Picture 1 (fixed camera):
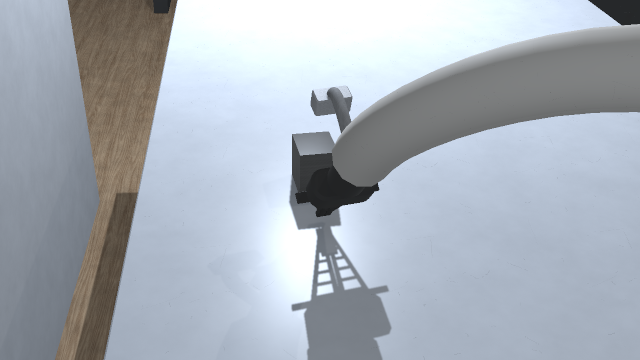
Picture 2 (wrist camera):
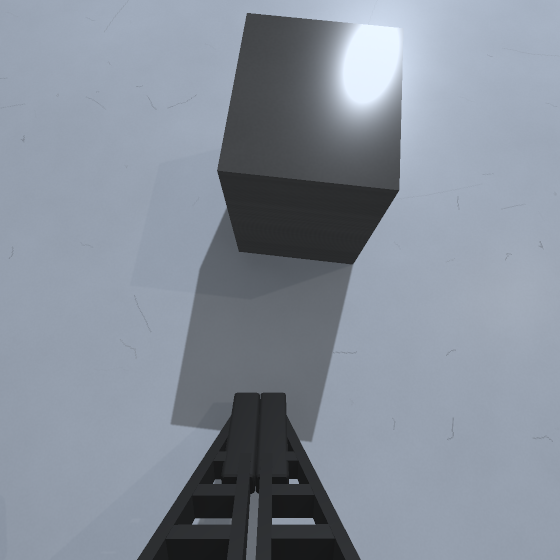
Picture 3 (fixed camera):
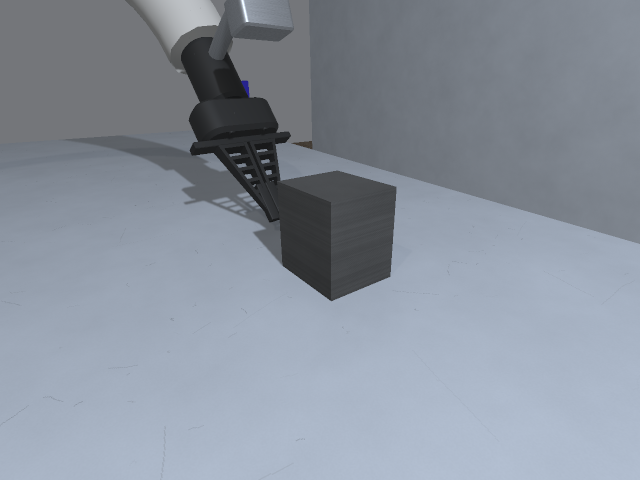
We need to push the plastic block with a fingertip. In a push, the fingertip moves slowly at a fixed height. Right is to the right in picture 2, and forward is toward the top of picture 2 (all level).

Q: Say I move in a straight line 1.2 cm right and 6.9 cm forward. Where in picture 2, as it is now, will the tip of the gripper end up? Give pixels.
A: [292, 227]

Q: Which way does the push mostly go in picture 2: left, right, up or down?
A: up

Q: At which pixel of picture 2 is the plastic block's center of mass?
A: [308, 157]

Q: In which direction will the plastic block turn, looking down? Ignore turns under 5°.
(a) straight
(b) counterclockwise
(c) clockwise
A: a
